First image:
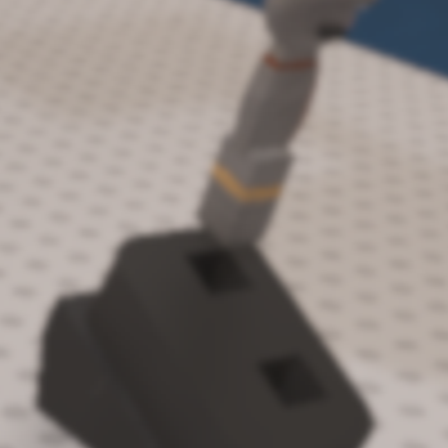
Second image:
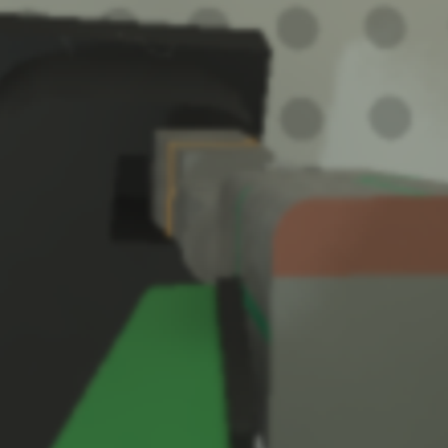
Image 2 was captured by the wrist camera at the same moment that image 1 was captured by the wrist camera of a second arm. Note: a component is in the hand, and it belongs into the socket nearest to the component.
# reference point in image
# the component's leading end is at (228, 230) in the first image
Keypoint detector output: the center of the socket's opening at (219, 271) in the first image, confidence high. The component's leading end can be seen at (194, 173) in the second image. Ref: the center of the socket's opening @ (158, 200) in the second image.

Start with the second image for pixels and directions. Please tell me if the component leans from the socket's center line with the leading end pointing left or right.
Left
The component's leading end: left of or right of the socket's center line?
Right
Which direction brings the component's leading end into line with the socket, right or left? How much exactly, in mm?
Left, 4 mm
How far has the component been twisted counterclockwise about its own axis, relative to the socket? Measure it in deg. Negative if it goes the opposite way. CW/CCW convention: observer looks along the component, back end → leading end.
3
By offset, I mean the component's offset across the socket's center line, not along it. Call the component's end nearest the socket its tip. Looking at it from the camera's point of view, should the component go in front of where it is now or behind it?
behind
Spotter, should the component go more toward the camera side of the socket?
No
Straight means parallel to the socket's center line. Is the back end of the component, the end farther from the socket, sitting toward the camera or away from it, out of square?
Toward the camera
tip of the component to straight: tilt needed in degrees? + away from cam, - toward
-9°
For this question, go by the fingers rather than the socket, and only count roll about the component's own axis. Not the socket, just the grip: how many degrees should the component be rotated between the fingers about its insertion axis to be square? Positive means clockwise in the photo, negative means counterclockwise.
-5°
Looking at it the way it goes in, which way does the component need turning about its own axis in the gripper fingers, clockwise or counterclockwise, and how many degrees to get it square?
5° counterclockwise
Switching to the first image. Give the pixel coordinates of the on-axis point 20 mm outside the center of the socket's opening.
(266, 181)
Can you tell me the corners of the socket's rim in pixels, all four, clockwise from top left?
(182, 254), (227, 247), (255, 287), (210, 295)
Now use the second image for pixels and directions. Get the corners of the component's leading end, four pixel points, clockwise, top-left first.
(155, 132), (235, 132), (233, 213), (153, 215)
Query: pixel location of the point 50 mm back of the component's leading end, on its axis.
(315, 267)
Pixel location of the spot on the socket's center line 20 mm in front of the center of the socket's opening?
(179, 276)
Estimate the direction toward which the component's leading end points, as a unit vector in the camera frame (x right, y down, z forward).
[-0.21, 0.06, 0.98]
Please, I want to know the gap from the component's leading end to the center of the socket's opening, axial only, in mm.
4 mm
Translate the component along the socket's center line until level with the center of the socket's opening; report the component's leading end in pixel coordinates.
(189, 158)
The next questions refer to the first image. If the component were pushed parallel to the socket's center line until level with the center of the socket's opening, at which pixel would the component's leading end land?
(219, 248)
